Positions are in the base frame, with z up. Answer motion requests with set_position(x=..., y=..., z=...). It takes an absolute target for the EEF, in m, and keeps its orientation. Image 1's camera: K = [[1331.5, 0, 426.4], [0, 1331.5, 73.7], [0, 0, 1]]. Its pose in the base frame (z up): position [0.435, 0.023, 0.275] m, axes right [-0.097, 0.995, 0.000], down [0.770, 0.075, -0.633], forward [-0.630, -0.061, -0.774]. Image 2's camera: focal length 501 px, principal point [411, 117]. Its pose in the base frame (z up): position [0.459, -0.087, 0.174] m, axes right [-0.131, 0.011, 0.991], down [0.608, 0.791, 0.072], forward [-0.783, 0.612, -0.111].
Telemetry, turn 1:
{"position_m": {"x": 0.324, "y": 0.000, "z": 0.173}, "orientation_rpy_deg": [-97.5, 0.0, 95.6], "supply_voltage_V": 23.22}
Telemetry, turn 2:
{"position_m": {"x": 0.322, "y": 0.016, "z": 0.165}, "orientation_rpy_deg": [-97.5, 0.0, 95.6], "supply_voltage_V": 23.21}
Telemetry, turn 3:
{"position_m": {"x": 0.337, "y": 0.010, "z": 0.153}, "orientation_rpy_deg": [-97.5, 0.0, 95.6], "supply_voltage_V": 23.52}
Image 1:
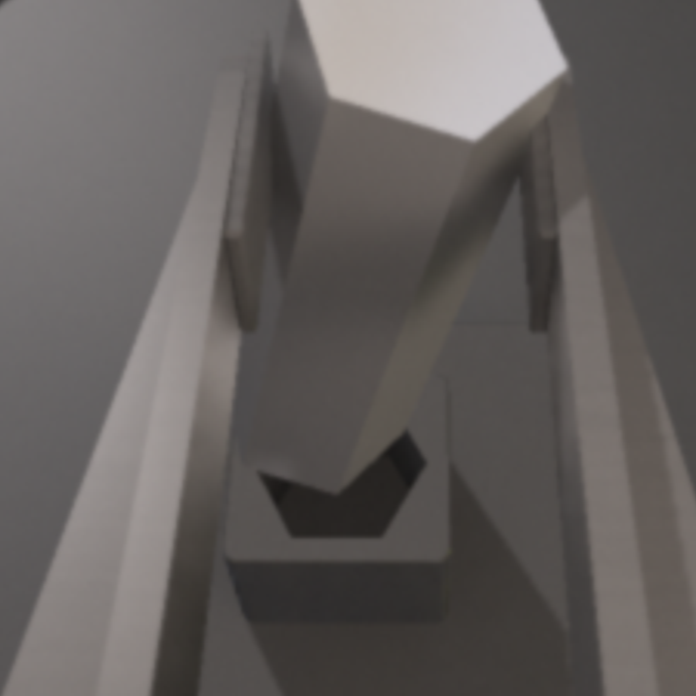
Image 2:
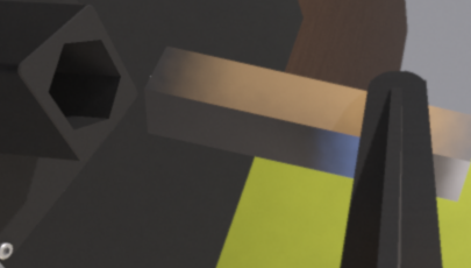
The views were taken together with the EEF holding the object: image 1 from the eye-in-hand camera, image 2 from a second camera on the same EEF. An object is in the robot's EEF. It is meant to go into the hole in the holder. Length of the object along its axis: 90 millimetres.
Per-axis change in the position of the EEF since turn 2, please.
{"x": 0.015, "y": -0.006, "z": -0.012}

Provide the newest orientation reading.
[-97.5, 0.0, 95.6]

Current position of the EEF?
{"x": 0.337, "y": 0.010, "z": 0.153}

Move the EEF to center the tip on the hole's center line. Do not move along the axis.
set_position(x=0.334, y=0.012, z=0.153)
